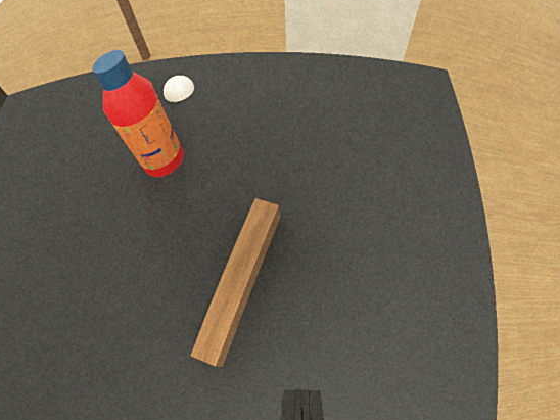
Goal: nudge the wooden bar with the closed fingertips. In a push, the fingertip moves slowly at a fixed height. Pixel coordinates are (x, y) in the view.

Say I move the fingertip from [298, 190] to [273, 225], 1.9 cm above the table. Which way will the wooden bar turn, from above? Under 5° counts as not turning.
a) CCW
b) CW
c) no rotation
c
